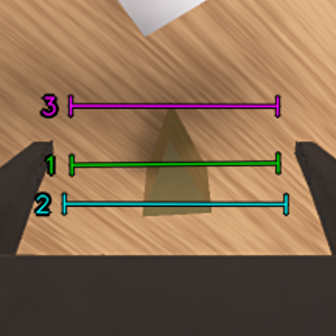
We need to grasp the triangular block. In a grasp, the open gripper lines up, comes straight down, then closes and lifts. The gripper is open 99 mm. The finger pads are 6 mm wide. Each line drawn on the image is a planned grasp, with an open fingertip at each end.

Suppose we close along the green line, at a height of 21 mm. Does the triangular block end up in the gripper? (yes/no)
yes
